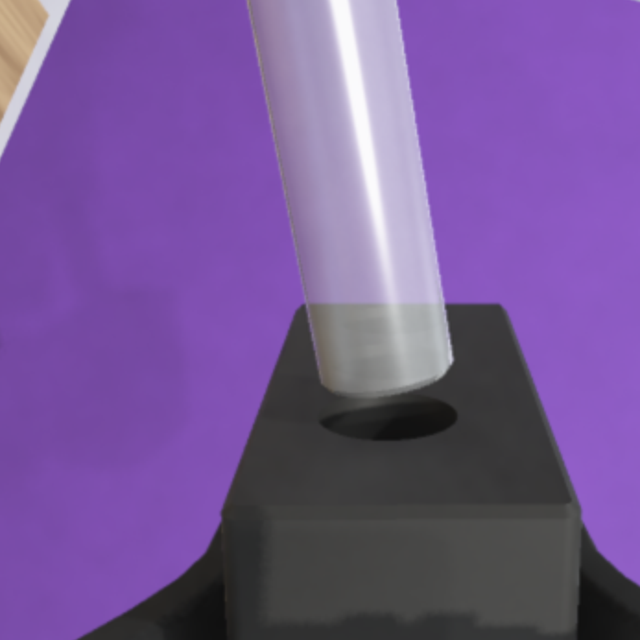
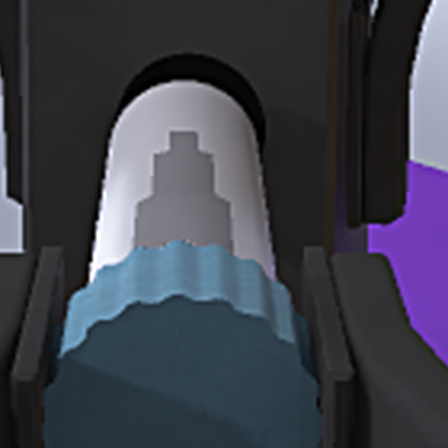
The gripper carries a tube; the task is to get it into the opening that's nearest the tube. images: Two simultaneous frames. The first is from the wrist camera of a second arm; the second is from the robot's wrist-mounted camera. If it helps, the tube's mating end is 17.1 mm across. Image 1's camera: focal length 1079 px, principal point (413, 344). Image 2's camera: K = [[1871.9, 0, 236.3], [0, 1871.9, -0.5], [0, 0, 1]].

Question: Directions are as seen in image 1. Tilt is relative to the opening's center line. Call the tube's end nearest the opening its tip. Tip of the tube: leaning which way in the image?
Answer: Right
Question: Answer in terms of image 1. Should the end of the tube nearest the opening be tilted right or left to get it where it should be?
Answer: left
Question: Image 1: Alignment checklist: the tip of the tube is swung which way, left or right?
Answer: right
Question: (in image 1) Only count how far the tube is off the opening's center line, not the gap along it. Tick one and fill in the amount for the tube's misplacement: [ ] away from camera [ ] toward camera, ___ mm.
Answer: Away from camera, 1.7 mm
